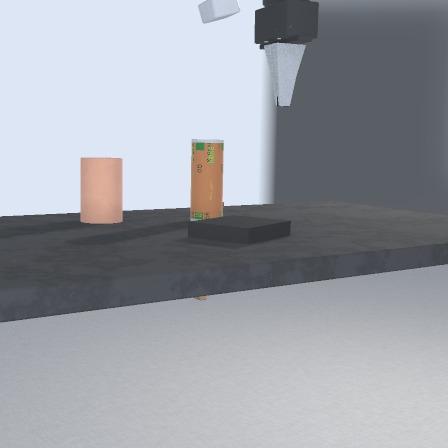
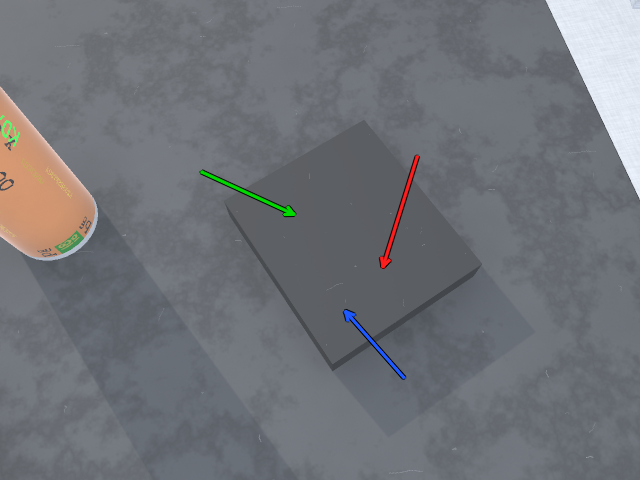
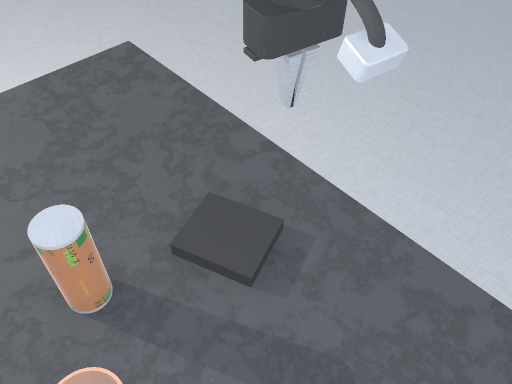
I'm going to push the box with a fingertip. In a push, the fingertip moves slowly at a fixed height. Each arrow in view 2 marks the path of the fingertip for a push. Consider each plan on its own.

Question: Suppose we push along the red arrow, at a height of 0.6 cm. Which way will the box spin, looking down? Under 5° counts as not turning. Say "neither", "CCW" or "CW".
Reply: CW

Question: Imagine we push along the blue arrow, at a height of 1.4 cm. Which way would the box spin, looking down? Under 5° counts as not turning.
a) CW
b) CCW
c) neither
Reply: a
